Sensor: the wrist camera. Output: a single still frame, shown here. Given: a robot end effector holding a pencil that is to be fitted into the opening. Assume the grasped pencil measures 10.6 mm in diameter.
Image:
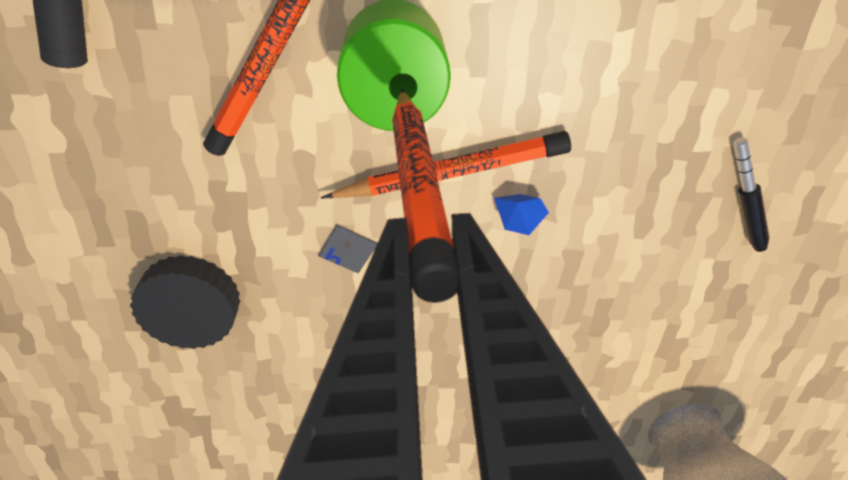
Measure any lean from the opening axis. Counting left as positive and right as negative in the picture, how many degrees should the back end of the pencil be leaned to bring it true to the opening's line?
3°
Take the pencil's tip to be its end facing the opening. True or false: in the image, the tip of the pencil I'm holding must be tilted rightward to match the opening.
True
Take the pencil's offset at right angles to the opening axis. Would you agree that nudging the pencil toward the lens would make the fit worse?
No
